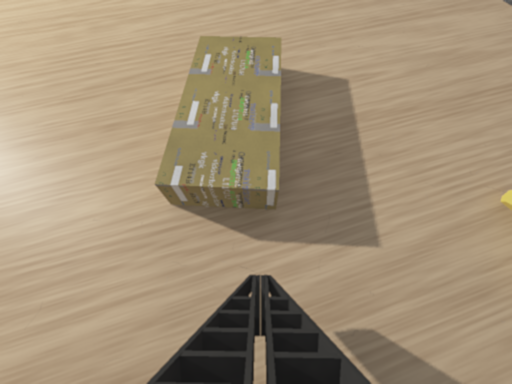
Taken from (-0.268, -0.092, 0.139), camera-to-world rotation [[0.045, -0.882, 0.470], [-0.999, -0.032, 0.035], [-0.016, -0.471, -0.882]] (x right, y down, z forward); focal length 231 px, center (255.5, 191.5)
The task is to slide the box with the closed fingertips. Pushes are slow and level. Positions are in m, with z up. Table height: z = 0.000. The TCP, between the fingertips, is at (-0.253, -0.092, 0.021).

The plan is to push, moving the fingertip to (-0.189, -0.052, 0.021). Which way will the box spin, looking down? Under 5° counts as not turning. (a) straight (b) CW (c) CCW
b

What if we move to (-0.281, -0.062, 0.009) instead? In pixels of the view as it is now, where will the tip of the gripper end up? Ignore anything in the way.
(195, 345)
